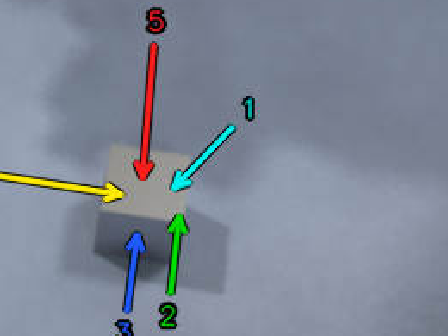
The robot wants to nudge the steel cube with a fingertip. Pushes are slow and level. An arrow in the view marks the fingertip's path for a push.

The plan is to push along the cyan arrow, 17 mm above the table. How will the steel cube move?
It slides, and turns clockwise by about 20° (seen from above).
